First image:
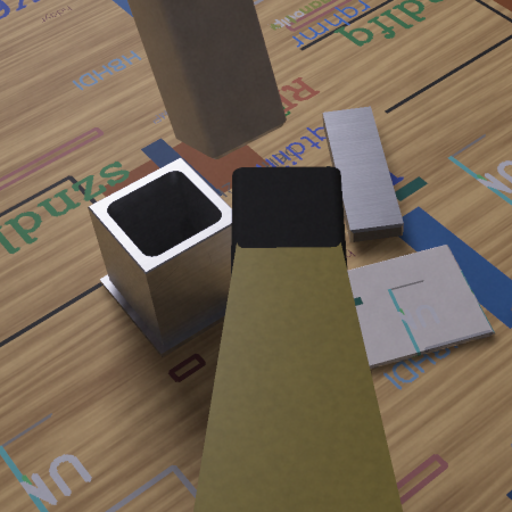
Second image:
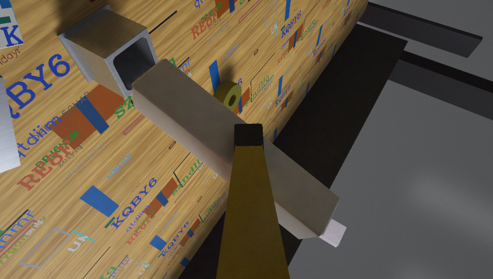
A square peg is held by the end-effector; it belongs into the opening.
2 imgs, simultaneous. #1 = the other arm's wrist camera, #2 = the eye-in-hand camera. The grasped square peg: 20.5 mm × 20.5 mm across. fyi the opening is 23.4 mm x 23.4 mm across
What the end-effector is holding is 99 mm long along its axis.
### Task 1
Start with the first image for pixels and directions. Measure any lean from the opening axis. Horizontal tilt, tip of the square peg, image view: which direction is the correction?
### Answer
Left
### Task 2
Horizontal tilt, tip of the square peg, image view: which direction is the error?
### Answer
Right
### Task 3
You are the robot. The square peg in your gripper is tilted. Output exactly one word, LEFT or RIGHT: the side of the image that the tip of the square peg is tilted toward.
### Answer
RIGHT
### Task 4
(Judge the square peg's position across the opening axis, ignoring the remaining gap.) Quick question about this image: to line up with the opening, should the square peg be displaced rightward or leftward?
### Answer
It should be displaced leftward.
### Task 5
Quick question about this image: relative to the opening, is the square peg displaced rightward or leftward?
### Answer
It's displaced rightward.
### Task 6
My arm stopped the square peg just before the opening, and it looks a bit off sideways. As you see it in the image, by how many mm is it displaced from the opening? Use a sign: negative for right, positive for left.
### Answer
-19 mm
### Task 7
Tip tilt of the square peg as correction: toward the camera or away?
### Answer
As correction, the tip should be tilted 19.3° away from the camera.
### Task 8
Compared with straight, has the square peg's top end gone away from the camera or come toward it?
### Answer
Away
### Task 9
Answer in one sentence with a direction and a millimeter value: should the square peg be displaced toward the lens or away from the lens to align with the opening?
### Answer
It should be displaced 6 mm away from the lens.
